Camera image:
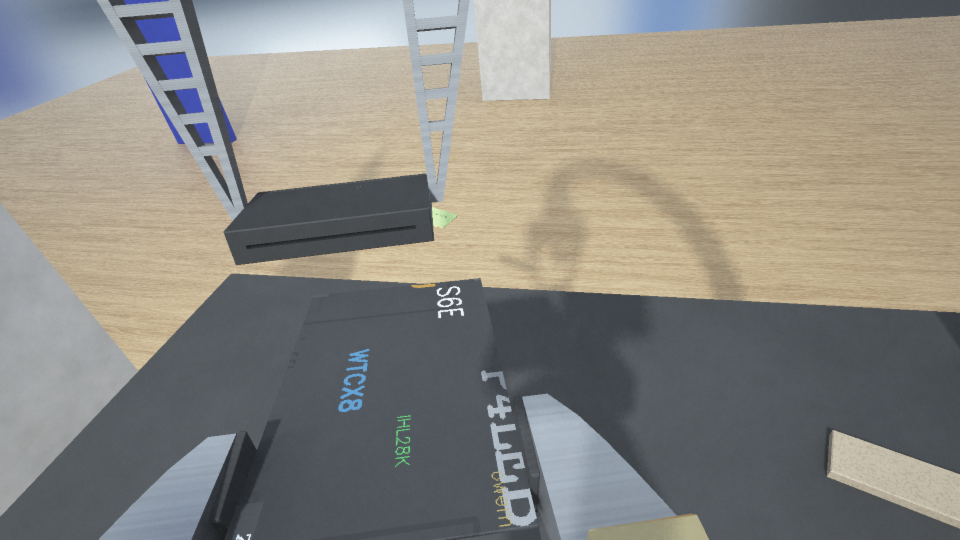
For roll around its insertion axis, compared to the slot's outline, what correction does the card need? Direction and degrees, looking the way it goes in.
Counterclockwise 2°

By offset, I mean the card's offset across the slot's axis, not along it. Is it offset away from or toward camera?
Away

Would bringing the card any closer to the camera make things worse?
No

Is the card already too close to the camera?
No

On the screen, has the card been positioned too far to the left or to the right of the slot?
It has been positioned too far to the right.

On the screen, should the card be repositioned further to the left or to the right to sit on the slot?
It should be repositioned further to the left.
